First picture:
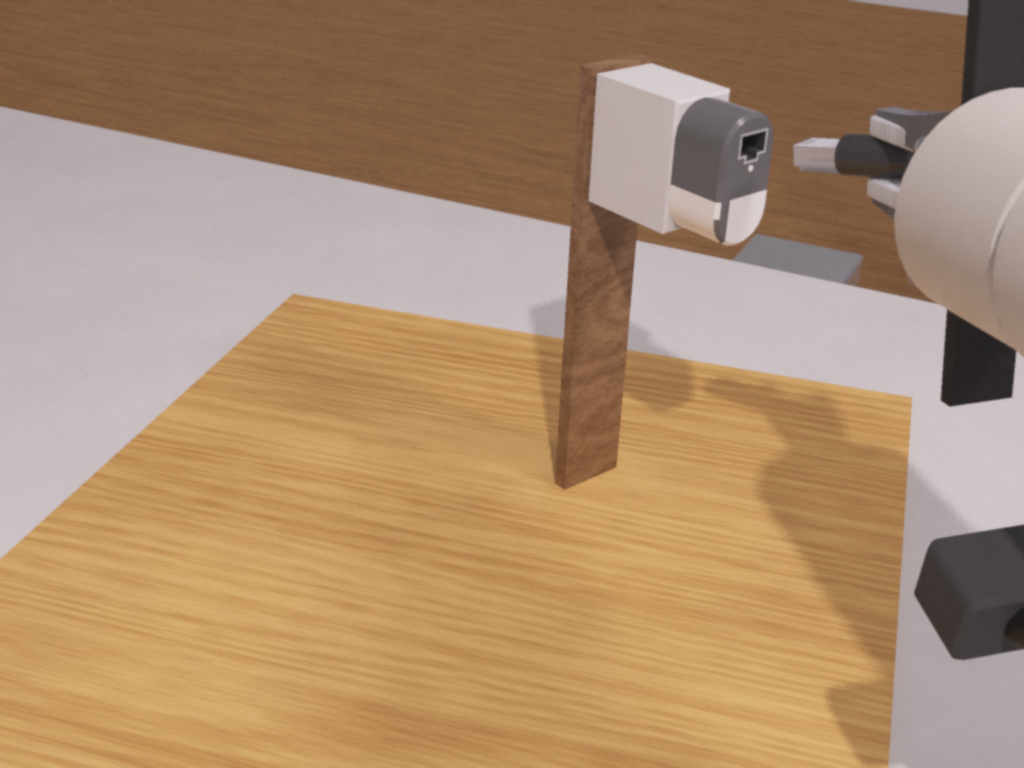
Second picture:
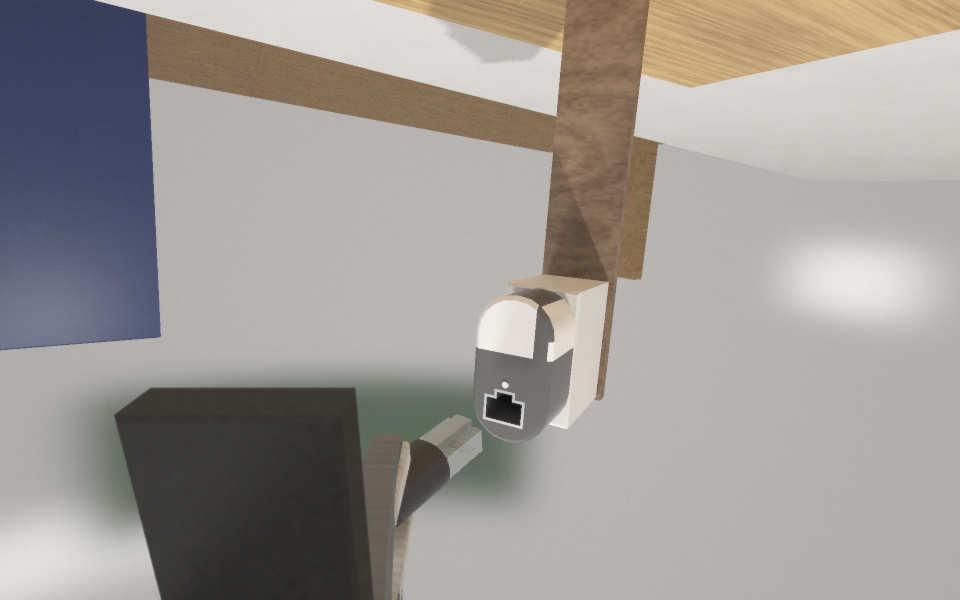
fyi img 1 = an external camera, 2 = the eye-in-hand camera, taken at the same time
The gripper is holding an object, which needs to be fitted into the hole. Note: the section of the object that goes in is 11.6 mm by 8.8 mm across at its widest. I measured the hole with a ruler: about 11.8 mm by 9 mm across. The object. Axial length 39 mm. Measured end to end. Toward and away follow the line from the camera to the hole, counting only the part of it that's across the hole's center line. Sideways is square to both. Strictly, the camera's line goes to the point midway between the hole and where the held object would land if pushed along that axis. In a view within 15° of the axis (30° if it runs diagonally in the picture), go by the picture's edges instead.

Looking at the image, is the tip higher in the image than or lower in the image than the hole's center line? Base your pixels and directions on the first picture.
higher

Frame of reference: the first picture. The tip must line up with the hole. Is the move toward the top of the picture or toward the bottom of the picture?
down

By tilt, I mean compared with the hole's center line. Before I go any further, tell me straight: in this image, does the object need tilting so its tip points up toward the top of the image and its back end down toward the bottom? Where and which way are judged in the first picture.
Yes

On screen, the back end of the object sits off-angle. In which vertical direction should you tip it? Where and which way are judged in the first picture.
Down

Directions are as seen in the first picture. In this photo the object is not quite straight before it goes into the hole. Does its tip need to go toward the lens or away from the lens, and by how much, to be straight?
Away from the lens, 4°

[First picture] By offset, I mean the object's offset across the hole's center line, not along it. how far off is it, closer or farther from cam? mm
farther, 3 mm

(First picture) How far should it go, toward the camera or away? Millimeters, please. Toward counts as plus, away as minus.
+3 mm
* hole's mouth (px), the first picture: (753, 143)
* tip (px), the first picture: (802, 151)
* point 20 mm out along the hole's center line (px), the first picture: (800, 160)
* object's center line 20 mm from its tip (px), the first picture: (859, 155)
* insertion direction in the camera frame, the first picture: [-0.63, -0.39, 0.67]
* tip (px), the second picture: (465, 433)
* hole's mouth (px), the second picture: (503, 410)
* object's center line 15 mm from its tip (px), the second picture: (430, 461)
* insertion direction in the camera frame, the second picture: [0.45, -0.13, 0.88]
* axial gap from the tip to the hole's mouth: 18 mm
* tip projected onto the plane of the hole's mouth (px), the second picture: (493, 413)
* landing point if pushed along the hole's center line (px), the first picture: (760, 137)
